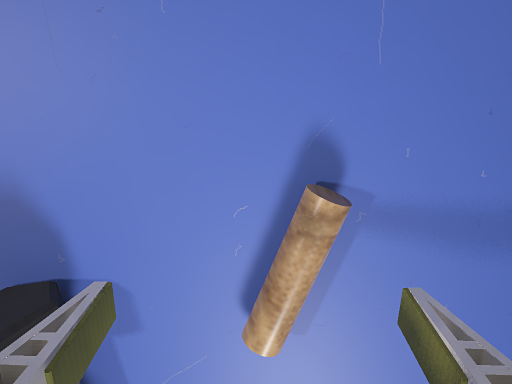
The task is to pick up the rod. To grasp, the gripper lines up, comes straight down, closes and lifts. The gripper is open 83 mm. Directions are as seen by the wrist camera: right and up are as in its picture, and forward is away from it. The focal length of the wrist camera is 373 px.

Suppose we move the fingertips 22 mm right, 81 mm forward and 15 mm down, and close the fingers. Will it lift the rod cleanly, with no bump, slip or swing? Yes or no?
No
